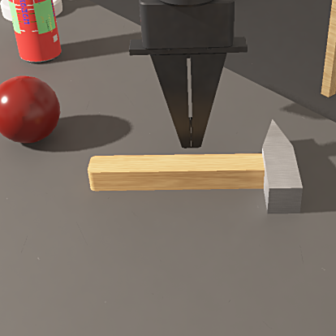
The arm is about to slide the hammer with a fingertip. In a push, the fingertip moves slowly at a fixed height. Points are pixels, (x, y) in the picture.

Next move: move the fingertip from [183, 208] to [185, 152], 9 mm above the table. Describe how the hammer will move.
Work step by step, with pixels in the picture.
In the picture, it goes mostly up.
The center of mass is at [270, 170]. Projected to the push's height, it's at [269, 174].
The push's line passes left of the center of mass.
Pushing up, left of the center of mass, turns it clockwise.
Answer: It slides, and turns clockwise by about 30° (seen from above).
